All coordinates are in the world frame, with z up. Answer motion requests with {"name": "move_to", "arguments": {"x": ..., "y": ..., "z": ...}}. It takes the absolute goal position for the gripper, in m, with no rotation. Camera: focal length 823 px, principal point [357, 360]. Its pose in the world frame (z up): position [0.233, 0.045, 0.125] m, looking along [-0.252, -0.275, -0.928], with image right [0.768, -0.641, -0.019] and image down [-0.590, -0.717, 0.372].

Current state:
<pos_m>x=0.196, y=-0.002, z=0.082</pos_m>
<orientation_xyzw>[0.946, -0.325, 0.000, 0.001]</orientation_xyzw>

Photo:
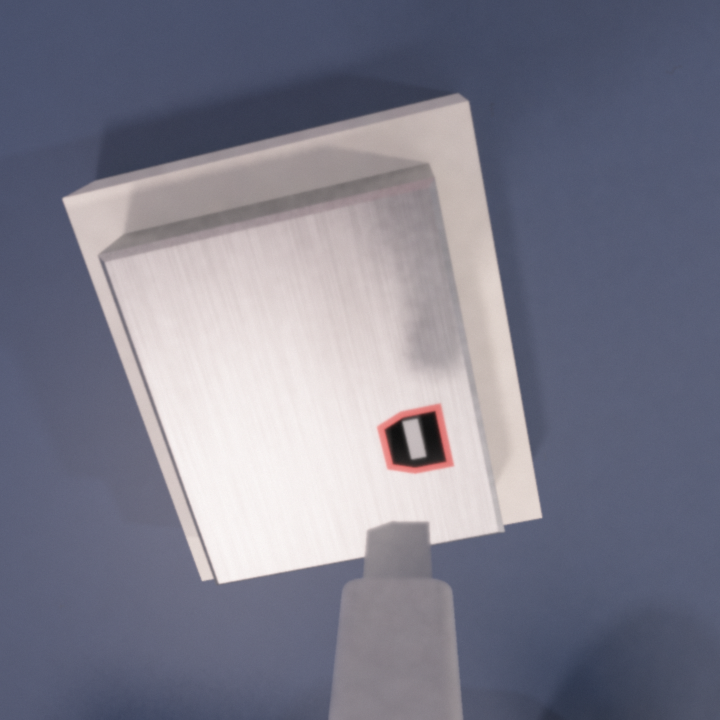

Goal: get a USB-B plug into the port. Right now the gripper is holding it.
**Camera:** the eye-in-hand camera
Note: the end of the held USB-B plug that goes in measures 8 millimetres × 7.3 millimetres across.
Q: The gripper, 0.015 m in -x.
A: {"name": "move_to", "arguments": {"x": 0.181, "y": -0.002, "z": 0.082}}
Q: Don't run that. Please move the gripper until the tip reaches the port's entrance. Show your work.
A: Now at x=0.196, y=-0.002, z=0.082
Move by x=0.003, y=-0.001, z=-0.026
x: 0.196 + 0.003 = 0.199
y: -0.002 - 0.001 = -0.003
z: 0.082 - 0.026 = 0.056
Answer: {"name": "move_to", "arguments": {"x": 0.199, "y": -0.003, "z": 0.056}}
